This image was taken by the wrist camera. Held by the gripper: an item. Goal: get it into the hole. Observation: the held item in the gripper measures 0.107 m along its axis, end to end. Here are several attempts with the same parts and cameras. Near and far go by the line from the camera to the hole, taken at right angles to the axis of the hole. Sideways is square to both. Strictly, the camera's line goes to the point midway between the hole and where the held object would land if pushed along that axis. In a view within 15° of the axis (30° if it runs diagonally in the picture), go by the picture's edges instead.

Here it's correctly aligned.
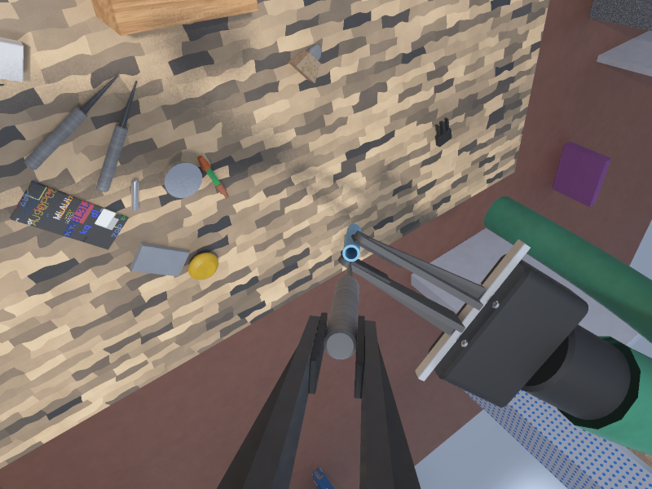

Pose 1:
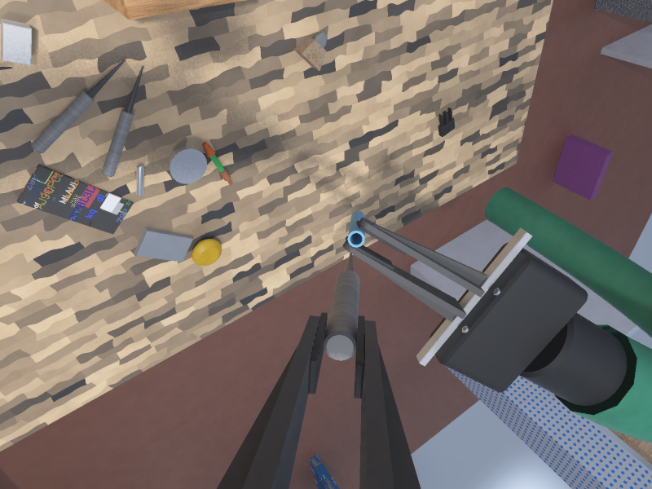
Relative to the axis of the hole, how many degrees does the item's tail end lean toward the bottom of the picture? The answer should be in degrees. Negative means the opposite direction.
2
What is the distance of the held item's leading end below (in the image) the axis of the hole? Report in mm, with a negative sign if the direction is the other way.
1.5

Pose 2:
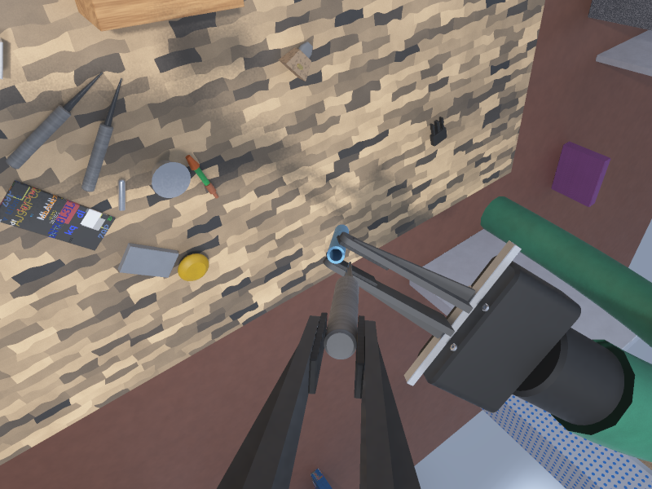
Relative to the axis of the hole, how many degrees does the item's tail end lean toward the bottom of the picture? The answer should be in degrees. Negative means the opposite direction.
0
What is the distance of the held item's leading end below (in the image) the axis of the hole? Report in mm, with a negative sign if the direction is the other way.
1.0

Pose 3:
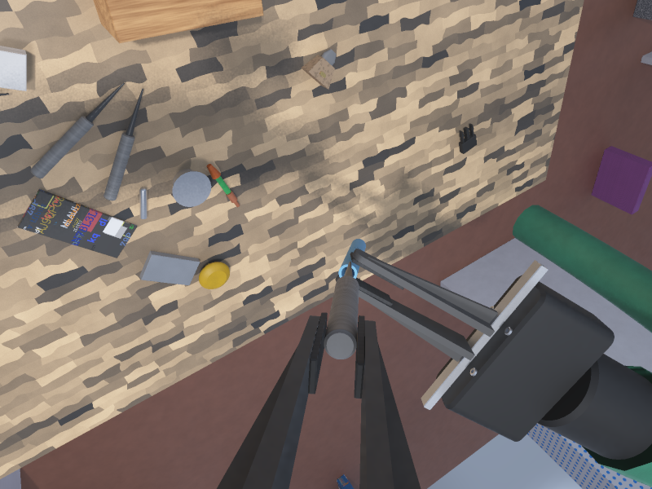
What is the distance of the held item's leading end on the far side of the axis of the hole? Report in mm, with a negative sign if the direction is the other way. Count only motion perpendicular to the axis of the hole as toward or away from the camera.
-6.3

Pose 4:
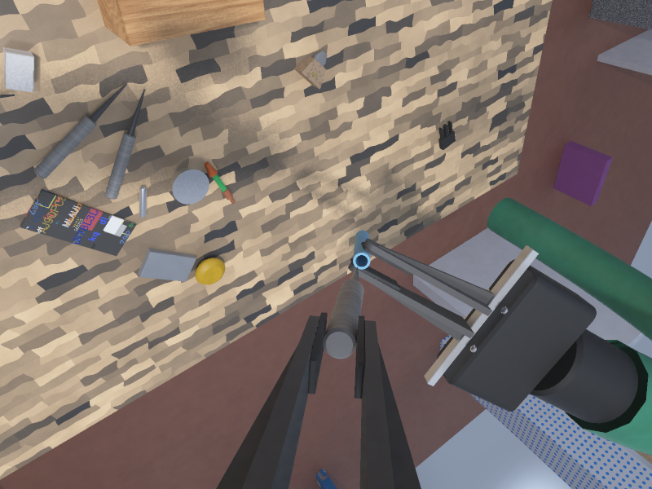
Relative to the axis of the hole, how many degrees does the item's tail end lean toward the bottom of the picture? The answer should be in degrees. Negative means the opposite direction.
-2
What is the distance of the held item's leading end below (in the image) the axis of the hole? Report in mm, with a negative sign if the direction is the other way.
-2.2

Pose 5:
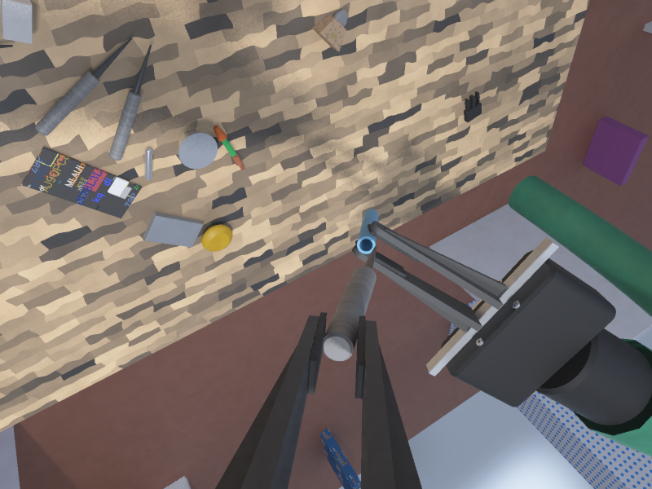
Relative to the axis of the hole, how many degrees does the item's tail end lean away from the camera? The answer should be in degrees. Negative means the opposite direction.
2
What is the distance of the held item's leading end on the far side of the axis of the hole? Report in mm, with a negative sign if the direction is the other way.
-2.9

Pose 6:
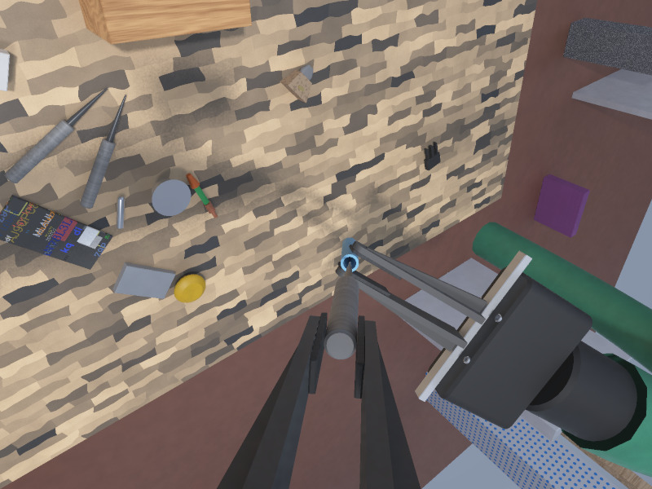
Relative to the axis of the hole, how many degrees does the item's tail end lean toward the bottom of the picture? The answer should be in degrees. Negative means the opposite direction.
4
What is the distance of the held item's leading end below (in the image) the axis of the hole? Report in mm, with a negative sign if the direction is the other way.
-2.1

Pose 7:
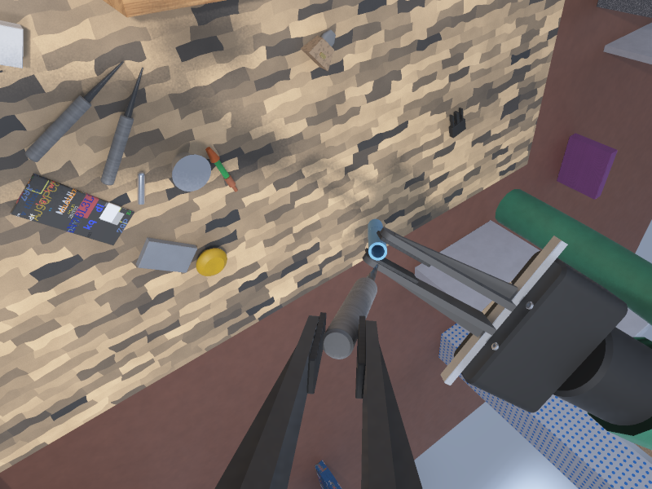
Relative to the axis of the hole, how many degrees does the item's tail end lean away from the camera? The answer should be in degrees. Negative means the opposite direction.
-2
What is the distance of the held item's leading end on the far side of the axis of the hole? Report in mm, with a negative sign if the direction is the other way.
6.3
